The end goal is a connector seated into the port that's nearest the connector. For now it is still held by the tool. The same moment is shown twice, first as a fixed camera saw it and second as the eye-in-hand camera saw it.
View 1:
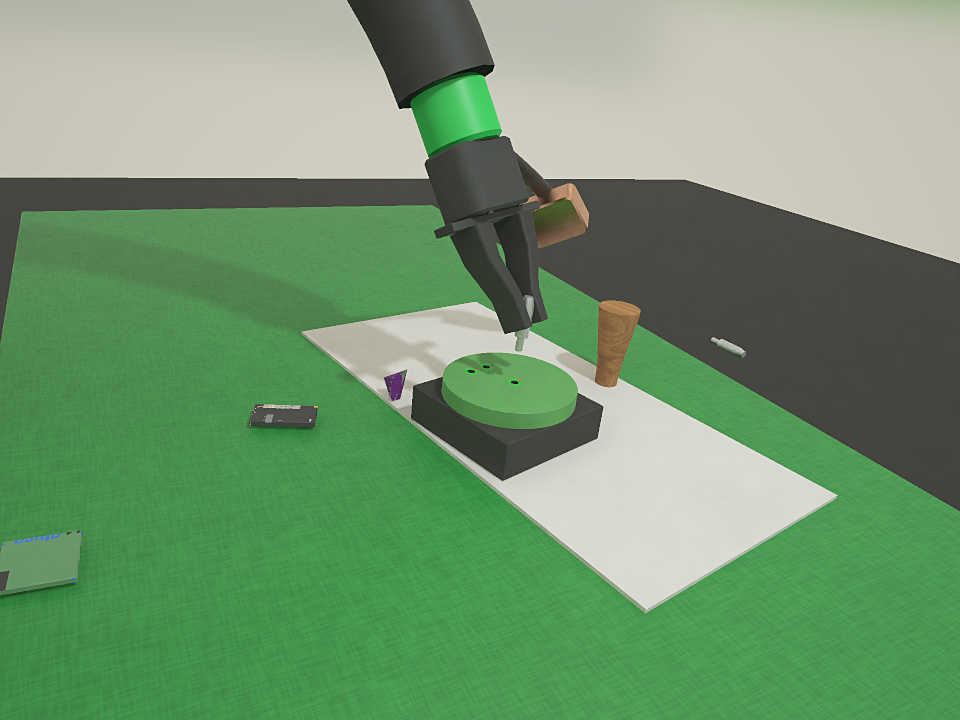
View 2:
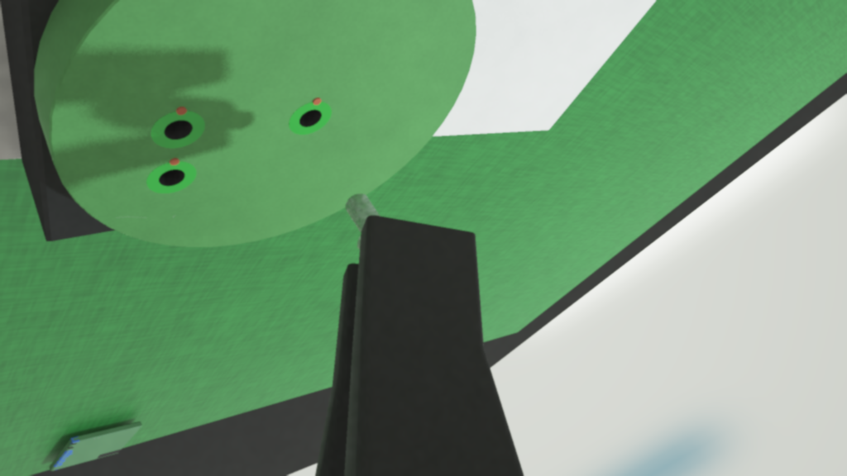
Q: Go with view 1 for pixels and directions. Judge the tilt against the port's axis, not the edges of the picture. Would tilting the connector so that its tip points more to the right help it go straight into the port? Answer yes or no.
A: yes
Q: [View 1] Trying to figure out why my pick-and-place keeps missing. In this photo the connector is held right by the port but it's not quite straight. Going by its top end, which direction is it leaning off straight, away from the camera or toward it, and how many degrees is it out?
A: Away from the camera, 5°
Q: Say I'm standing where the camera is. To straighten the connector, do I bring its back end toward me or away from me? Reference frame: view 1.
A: Toward
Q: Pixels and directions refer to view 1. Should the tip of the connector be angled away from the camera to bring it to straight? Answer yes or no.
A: yes
